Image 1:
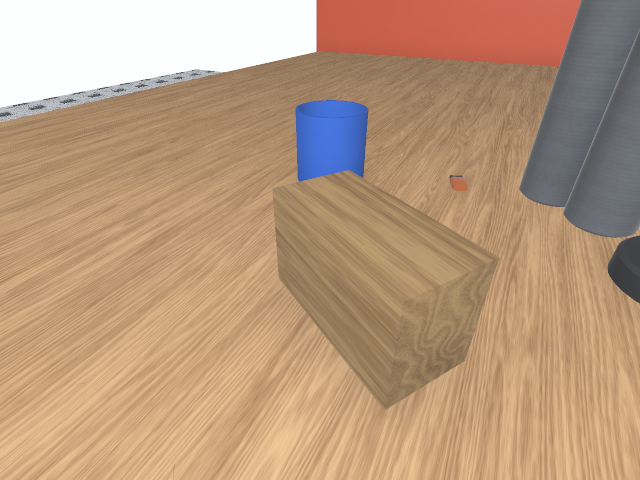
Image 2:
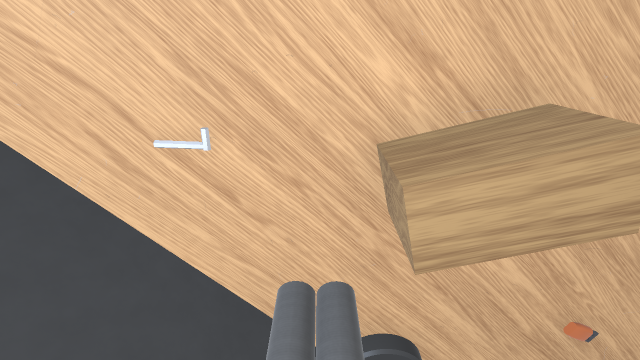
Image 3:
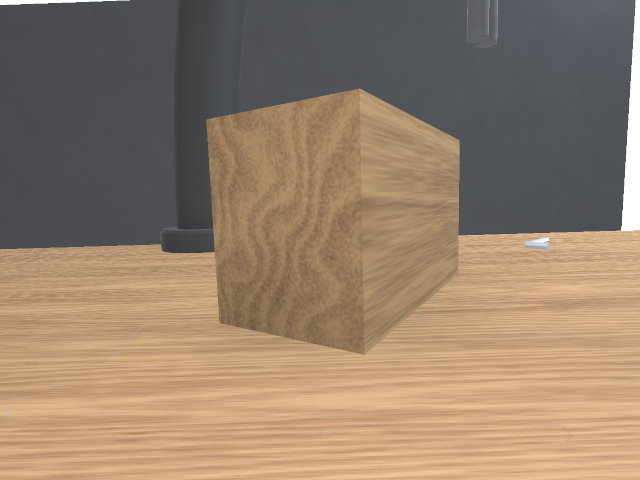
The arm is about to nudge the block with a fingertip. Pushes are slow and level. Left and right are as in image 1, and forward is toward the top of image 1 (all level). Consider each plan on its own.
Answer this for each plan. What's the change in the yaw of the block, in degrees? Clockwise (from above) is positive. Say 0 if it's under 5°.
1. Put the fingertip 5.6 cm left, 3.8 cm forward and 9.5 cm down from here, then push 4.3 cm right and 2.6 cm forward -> -17
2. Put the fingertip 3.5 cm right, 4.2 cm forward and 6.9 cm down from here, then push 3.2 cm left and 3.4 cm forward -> 0
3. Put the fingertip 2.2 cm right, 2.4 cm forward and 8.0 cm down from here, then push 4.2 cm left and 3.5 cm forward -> 11
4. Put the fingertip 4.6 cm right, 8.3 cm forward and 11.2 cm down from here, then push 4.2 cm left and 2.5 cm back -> 22
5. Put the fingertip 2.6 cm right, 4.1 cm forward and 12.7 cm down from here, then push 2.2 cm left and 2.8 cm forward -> 0
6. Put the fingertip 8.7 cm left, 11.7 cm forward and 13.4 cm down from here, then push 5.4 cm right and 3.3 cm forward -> 39
